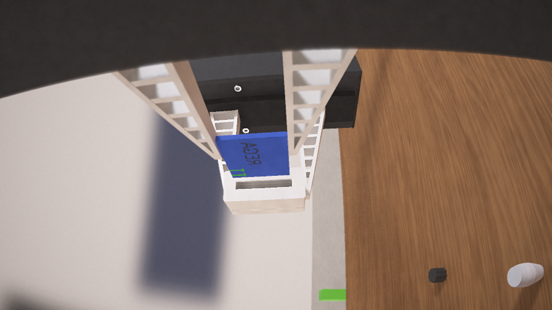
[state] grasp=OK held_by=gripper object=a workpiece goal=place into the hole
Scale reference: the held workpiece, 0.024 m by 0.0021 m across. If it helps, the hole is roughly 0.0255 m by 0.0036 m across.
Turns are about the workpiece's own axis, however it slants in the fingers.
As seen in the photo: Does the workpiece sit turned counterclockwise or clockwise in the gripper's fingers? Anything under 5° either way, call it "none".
none
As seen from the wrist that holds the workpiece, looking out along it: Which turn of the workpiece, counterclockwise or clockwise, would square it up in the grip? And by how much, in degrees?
0°
